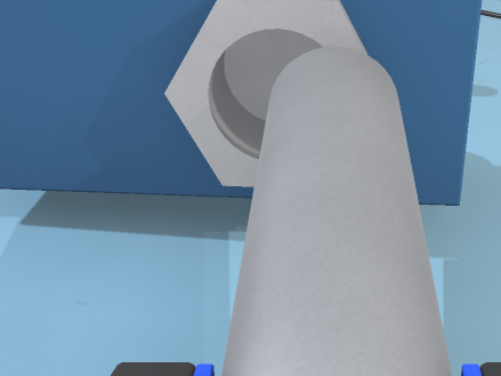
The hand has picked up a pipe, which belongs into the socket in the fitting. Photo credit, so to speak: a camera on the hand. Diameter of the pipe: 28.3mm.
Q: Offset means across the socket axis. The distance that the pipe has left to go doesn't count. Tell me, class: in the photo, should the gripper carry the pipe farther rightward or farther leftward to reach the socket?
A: It should carry it farther leftward.
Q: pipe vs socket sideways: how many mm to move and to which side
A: 13 mm, left
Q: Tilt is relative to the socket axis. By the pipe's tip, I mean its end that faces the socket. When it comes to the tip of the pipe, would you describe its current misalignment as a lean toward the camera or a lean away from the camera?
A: Toward
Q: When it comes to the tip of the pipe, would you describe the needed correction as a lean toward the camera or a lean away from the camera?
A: Away
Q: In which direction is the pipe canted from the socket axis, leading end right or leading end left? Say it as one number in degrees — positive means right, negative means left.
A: -1
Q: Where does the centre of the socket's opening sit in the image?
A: (277, 97)
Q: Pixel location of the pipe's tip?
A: (334, 109)
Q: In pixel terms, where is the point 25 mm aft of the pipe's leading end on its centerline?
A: (334, 160)
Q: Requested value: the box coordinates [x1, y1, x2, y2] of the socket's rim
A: [208, 29, 346, 162]
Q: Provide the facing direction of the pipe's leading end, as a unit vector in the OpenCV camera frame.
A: [-0.01, -0.48, 0.88]
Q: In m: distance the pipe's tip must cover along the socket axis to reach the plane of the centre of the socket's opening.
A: 0.004 m
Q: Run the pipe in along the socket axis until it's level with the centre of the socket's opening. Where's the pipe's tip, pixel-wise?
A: (334, 103)
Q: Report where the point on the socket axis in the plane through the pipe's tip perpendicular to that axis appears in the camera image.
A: (276, 103)
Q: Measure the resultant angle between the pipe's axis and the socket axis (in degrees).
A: 5
